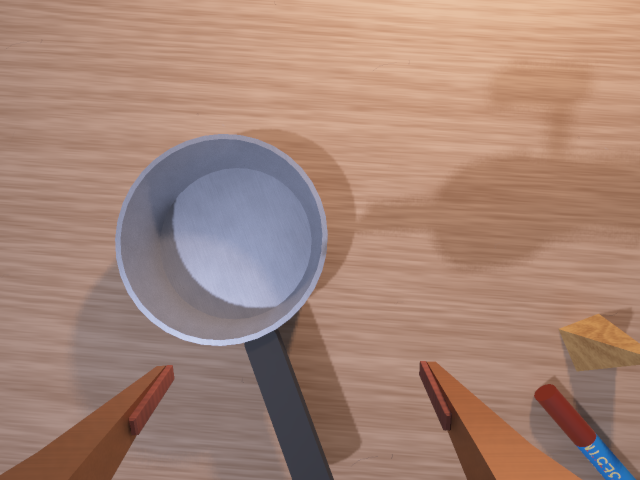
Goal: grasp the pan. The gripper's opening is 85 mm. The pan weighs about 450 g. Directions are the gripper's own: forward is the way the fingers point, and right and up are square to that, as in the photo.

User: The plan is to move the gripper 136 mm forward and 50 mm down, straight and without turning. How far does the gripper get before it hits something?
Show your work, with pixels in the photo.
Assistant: Path of the gripper's tip: [296, 369] to [311, 318]
Height above the table: 144 mm to -1 mm
After 108 mm, a finger hits the pan at [241, 336].
Answer: About 108 mm

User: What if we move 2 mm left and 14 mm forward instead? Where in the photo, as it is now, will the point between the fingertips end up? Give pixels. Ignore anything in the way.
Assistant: [292, 347]
